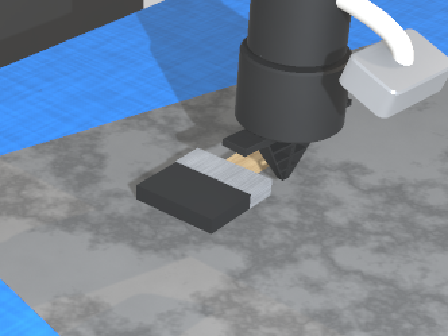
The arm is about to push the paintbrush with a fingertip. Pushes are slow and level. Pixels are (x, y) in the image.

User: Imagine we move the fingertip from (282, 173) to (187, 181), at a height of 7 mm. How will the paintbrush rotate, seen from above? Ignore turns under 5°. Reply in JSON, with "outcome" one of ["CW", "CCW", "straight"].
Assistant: {"outcome": "CW"}
